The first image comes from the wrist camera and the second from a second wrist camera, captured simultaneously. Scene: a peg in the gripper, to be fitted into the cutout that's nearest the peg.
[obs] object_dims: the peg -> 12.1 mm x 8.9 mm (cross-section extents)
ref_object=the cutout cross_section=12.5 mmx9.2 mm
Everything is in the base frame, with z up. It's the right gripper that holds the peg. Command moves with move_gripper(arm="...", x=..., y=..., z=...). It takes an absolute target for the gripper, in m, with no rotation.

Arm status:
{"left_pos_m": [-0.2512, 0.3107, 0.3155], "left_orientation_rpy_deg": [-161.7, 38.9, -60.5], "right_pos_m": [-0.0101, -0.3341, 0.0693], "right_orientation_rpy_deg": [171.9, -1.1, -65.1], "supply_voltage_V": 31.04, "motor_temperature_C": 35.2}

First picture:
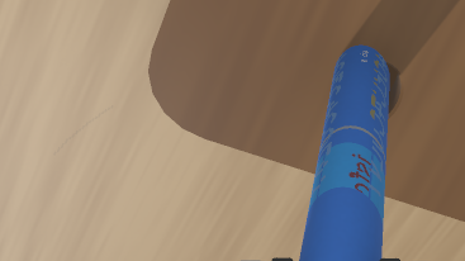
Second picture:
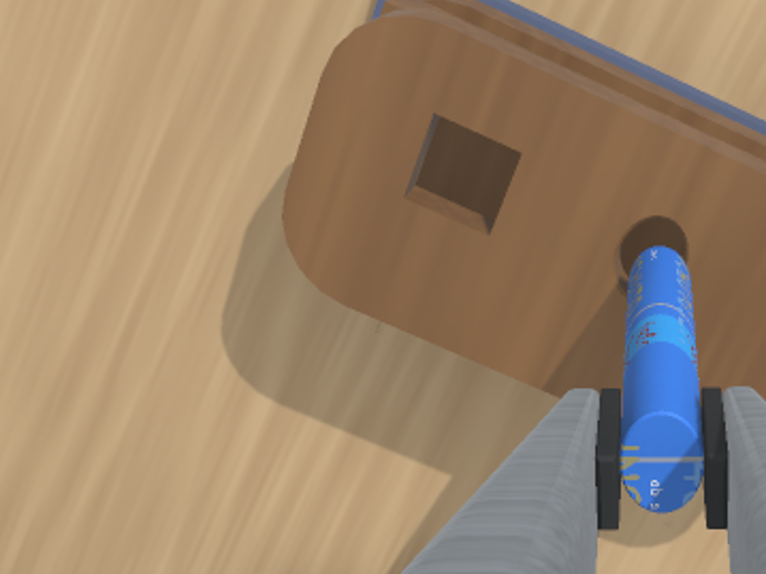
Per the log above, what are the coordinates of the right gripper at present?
[-0.0101, -0.3341, 0.0693]

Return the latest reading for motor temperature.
35.2 C
